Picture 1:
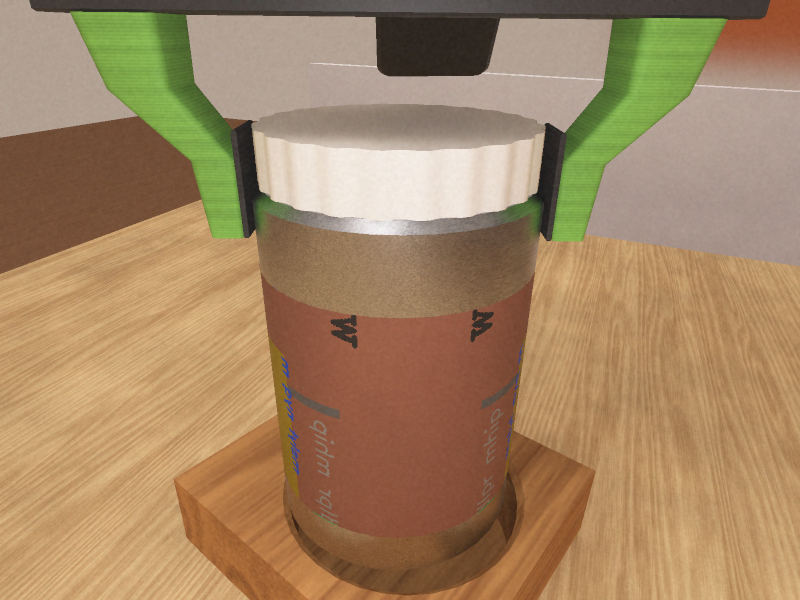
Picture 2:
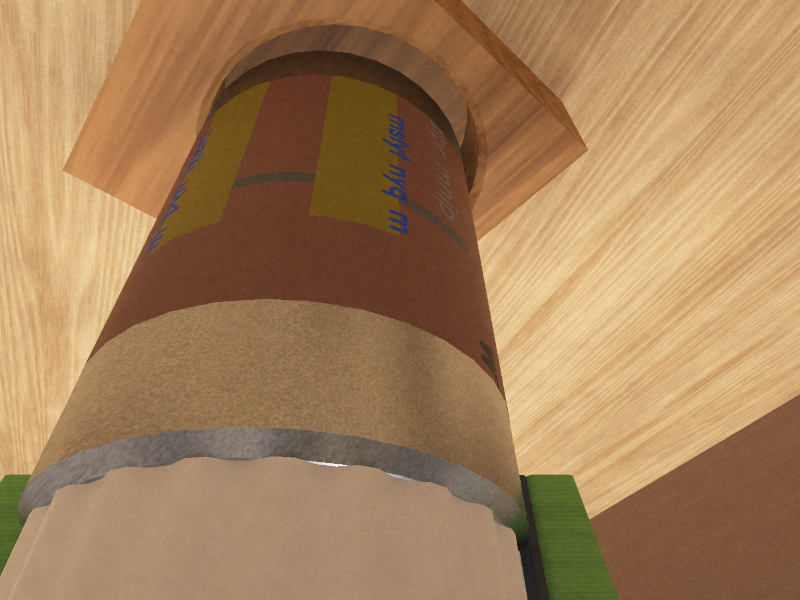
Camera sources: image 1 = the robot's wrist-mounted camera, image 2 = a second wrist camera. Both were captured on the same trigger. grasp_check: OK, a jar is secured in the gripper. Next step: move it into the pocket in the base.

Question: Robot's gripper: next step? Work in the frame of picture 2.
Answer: Shift the jar 2.5 mm right. Then slide it straight in.
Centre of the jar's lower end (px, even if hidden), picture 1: (395, 477)
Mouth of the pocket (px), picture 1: (404, 482)
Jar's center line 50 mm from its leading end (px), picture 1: (397, 337)
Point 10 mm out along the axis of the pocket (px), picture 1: (405, 458)
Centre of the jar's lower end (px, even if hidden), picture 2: (334, 179)
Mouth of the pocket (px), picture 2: (344, 171)
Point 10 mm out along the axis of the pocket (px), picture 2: (343, 193)
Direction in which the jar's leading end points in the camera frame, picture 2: [-0.02, -0.72, 0.69]
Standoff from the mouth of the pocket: 2.7 mm
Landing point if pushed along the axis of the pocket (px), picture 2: (334, 173)
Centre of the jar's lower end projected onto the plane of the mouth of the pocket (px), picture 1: (395, 484)
